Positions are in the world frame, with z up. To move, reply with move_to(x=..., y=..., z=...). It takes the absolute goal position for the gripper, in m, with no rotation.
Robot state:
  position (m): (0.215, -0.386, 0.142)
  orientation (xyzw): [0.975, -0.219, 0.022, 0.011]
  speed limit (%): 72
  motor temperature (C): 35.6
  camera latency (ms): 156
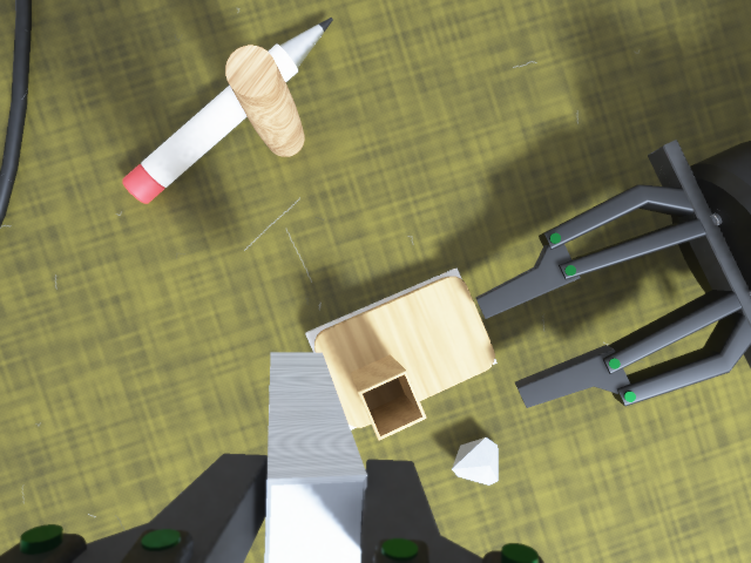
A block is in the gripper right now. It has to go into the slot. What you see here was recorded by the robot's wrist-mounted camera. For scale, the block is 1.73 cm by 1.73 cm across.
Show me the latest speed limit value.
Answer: 72%

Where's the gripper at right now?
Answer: (0.215, -0.386, 0.142)

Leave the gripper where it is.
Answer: move_to(x=0.215, y=-0.386, z=0.142)
